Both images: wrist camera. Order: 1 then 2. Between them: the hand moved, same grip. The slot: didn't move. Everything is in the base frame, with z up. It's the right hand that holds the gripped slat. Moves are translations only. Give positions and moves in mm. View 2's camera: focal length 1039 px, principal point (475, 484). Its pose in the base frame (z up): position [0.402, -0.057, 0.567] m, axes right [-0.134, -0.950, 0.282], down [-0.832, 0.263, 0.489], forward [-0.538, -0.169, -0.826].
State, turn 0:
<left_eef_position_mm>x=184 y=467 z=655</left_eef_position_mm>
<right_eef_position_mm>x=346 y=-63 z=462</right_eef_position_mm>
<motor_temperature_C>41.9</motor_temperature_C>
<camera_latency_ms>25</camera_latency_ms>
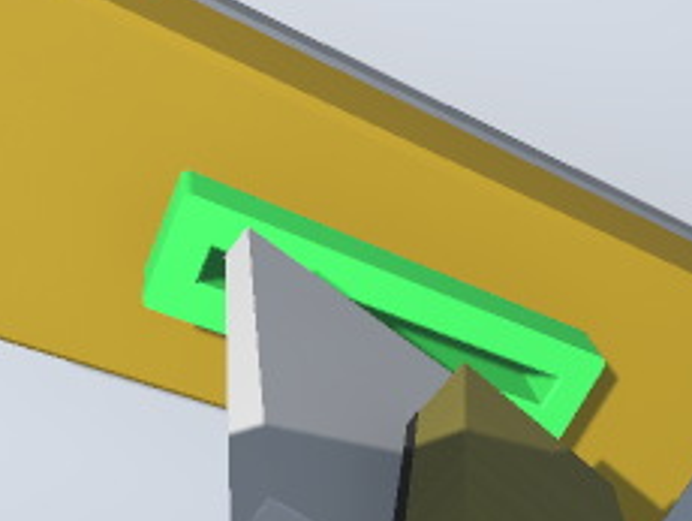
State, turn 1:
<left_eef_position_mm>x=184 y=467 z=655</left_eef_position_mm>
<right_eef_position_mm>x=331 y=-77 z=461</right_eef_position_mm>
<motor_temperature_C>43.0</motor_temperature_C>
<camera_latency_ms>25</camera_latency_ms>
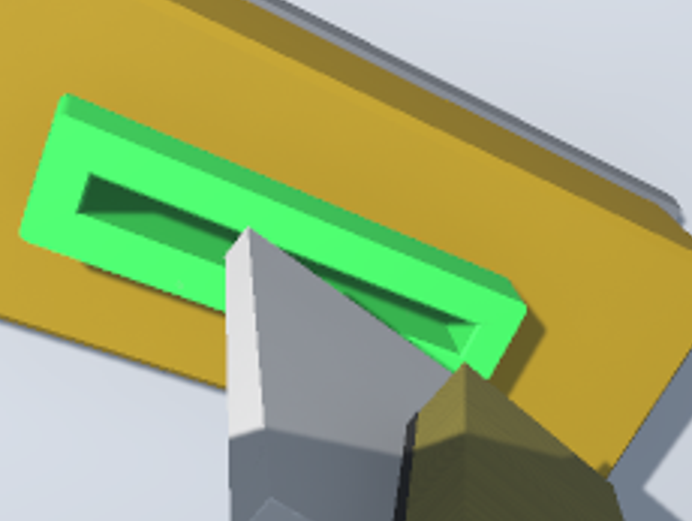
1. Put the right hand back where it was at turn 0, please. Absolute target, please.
x=346 y=-63 z=462

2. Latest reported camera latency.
25 ms

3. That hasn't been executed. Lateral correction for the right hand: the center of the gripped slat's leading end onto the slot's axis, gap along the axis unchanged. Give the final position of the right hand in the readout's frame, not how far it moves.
x=342 y=-62 z=461
